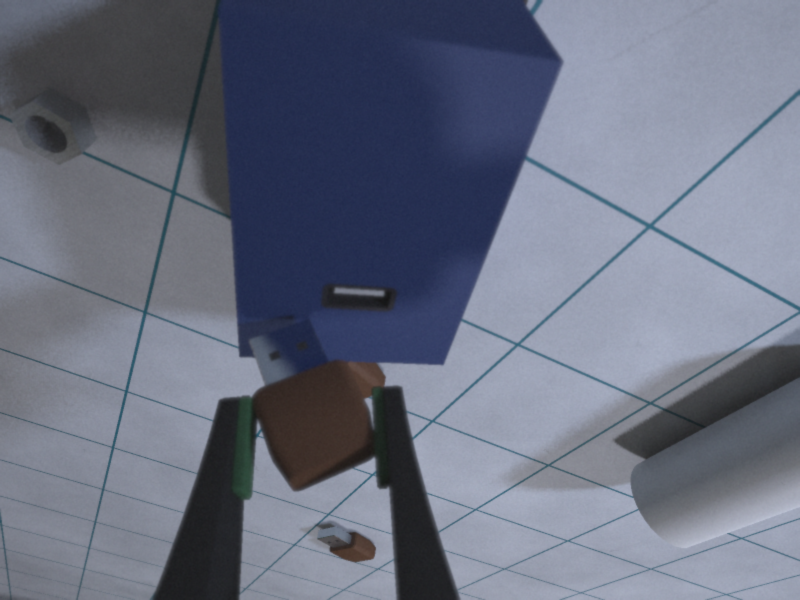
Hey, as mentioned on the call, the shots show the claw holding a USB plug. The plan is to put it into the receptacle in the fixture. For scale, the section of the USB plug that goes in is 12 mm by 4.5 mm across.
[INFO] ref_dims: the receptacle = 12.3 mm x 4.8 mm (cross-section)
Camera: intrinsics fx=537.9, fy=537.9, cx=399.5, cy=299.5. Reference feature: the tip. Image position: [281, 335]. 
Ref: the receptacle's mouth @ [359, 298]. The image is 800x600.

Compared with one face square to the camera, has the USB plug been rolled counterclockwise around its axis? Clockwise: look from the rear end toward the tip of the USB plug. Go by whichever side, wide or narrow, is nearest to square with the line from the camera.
No
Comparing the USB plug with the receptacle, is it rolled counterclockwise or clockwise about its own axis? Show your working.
Across its tip, its midline runs from [250, 345] to [310, 324]
Matched to the receptacle, that would run from [250, 342] to [310, 328]
So it's rolled about 10° counterclockwise
Final answer: Counterclockwise
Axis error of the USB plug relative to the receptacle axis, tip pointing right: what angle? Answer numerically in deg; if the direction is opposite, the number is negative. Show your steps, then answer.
Tip at [281, 335]
20 mm back along its center line: [315, 421]
If it were straight, that would be at [273, 426]
The difference has a component of 42.1 px right
At about 5.96 px/mm, that's 42.1 / 5.96 = 7.1 mm
Its rear end leans asin(7.1 / 20) = 21° that way, so its tip points left
Final answer: -21
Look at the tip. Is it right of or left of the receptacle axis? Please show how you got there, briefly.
Tip at [281, 335], receptacle at [359, 298]
Gap along the axis ≈ 4.4 mm
Pushed straight in, it lands at [282, 317]
Its miss has a component of 75.9 px left
Scale that way ≈ 5.12 px/mm
Offset = 75.9 / 5.12 = 14.8 mm
Final answer: Left
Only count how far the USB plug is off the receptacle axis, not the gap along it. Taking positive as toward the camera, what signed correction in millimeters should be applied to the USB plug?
+6.3 mm
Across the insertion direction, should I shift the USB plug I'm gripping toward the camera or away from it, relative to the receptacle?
I should shift it toward the camera.
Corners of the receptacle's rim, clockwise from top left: [328, 287], [392, 291], [388, 308], [326, 304]
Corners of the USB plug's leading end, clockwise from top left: [248, 338], [309, 317], [311, 331], [253, 352]
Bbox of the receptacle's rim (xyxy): [326, 287, 392, 308]
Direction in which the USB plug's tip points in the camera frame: [-0.42, -0.71, 0.57]
